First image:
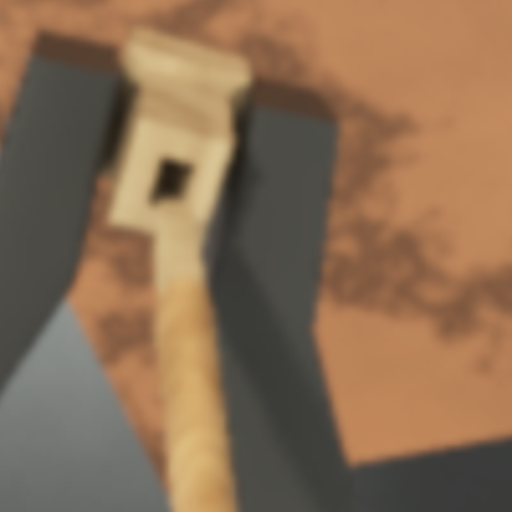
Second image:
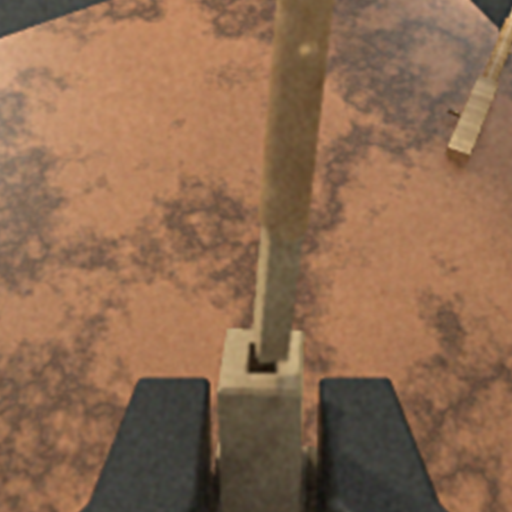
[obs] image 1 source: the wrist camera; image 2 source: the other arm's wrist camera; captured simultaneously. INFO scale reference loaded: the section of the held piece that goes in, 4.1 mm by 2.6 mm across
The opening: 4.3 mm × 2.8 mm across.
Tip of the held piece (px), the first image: (173, 225)
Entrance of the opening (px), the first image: (170, 185)
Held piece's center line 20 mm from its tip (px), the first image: (187, 354)
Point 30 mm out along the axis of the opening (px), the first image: (170, 324)
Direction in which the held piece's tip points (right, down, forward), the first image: [-0.07, -0.45, 0.89]
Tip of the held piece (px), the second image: (270, 345)
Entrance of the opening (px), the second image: (262, 357)
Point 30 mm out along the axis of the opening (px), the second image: (259, 49)
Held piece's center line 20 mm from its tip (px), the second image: (289, 158)
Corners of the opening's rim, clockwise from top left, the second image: (248, 342), (279, 343), (277, 374), (245, 373)
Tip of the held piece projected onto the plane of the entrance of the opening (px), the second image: (270, 373)
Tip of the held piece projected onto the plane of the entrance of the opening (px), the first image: (173, 212)
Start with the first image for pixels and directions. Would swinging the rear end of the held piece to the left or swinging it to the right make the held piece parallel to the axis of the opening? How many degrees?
Left, 3°
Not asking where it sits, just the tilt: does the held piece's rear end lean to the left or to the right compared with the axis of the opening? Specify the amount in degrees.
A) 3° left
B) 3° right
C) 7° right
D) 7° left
B
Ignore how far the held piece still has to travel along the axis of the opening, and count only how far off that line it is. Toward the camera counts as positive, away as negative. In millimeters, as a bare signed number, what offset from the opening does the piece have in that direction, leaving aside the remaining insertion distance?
-2.2
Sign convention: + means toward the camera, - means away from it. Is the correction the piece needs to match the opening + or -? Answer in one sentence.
The correction is +.
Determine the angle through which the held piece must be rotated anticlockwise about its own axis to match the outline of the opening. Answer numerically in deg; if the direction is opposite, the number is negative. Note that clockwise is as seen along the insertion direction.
-11
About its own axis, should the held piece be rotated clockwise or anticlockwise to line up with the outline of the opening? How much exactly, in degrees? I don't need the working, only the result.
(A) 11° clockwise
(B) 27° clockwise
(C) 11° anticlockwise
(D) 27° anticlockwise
A
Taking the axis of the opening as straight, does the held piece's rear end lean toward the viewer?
No
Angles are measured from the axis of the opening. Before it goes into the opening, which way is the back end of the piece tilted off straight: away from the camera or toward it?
The back end is tilted 8° away from the camera.
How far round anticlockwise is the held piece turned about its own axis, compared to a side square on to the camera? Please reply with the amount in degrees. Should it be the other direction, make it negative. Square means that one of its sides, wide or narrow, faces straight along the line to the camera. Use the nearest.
-11
